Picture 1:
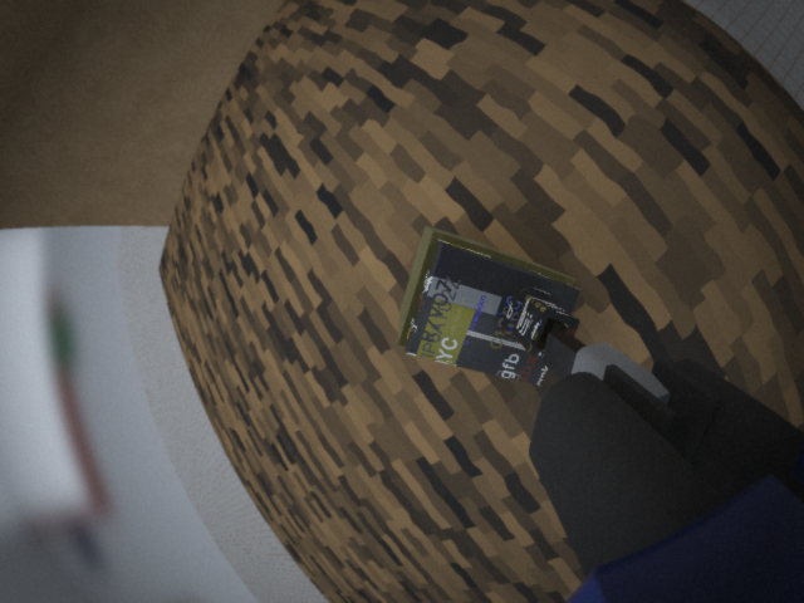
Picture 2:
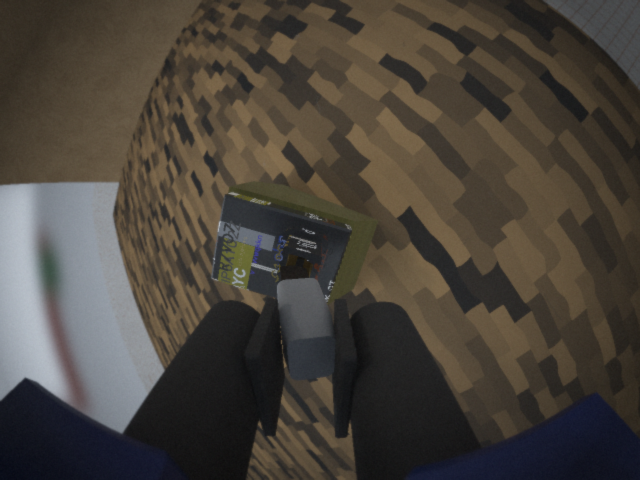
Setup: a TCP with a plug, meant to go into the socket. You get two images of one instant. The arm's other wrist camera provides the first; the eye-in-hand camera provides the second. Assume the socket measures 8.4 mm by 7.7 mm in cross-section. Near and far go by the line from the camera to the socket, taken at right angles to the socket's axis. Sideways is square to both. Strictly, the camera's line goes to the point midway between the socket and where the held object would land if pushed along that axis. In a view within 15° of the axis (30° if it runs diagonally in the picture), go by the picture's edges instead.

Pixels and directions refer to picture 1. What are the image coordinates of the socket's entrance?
(554, 336)

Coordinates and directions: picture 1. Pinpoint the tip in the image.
(556, 345)

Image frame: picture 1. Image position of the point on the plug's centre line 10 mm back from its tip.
(581, 364)

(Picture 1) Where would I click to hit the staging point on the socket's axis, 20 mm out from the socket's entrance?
(593, 373)

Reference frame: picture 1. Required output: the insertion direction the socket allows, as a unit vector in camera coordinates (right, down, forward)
[0.01, -0.28, 0.96]

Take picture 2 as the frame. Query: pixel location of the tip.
(293, 277)

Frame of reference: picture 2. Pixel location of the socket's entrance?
(298, 270)

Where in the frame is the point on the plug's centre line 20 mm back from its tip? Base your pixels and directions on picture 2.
(302, 320)

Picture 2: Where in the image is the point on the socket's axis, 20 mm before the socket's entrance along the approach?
(290, 305)

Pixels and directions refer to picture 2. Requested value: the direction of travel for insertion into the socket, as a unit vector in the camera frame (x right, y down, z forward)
[0.01, -0.28, 0.96]

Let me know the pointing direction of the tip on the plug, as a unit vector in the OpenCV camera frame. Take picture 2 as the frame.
[-0.19, -0.33, 0.93]

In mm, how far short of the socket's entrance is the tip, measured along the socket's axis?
3 mm

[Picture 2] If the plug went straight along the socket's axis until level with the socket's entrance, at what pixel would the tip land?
(294, 272)

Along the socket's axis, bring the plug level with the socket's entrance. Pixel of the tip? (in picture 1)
(550, 339)

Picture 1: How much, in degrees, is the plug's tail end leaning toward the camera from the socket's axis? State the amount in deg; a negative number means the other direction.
-11

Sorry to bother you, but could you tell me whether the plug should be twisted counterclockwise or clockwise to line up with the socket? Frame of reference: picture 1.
Clockwise

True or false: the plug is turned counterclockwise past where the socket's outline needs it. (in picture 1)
True

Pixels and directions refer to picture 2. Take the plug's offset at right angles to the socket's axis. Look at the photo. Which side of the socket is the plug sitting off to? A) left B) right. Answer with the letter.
A
